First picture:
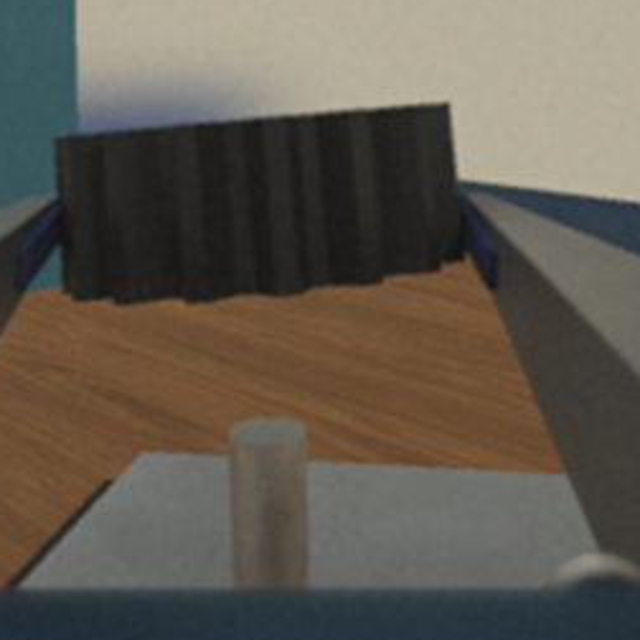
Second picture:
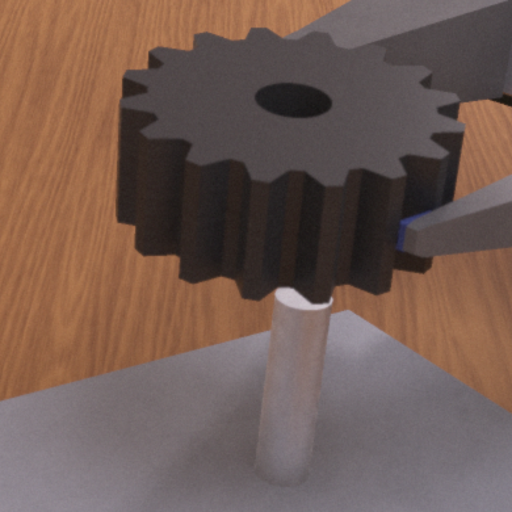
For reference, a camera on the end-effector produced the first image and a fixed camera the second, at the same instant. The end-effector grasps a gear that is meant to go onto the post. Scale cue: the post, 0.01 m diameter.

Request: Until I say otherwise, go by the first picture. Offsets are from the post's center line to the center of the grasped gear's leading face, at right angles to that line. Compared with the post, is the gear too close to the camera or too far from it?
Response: Too far
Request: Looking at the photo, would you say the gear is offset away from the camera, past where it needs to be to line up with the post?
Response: Yes
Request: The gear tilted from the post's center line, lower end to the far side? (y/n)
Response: No
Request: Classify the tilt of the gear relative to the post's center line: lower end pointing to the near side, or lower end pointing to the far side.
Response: Near side
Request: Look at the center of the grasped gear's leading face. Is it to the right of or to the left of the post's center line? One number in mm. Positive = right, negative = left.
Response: 0.4
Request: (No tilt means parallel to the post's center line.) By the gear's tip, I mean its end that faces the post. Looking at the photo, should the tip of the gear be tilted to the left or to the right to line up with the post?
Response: To the left.
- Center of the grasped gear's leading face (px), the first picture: (266, 272)
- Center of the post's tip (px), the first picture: (267, 430)
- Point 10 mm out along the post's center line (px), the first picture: (264, 351)
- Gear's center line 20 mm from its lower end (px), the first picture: (254, 124)
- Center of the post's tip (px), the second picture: (303, 296)
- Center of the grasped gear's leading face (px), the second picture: (282, 212)
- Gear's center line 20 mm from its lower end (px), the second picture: (293, 103)
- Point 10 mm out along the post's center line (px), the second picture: (310, 244)
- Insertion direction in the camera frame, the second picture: [-0.12, 0.89, 0.44]
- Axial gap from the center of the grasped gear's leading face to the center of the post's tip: 18.1 mm
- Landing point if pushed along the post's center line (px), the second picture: (271, 310)
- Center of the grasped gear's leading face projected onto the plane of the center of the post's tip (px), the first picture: (269, 408)
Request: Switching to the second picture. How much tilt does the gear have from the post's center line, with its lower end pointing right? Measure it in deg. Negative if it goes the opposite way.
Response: 0.9
